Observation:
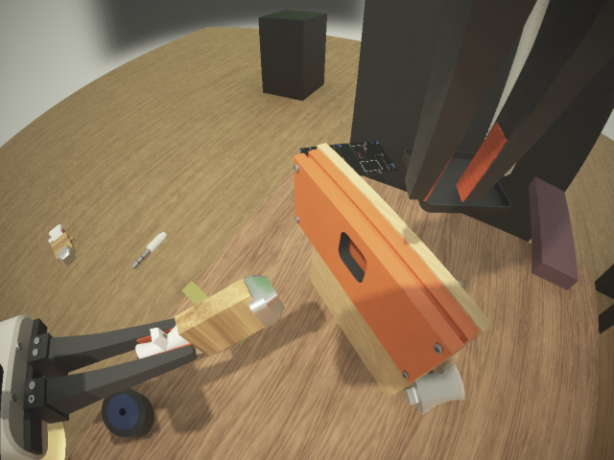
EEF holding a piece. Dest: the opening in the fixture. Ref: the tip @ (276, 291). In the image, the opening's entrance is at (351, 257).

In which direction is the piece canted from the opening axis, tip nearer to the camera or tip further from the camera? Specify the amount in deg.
nearer, 10°
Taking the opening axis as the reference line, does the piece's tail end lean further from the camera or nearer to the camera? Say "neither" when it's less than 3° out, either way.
further
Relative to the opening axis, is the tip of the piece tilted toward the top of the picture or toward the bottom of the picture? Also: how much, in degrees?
up, 6°
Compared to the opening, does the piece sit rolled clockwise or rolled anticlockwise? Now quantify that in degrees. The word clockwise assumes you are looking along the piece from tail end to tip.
anticlockwise, 10°
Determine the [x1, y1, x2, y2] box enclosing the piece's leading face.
[265, 274, 286, 309]
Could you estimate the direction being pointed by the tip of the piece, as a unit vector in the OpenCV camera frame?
[0.86, -0.48, 0.16]
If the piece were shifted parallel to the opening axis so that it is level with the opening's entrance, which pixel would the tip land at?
(351, 257)
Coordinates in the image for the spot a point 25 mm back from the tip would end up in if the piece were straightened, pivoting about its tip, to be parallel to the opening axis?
(229, 312)
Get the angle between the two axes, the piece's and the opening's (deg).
11°
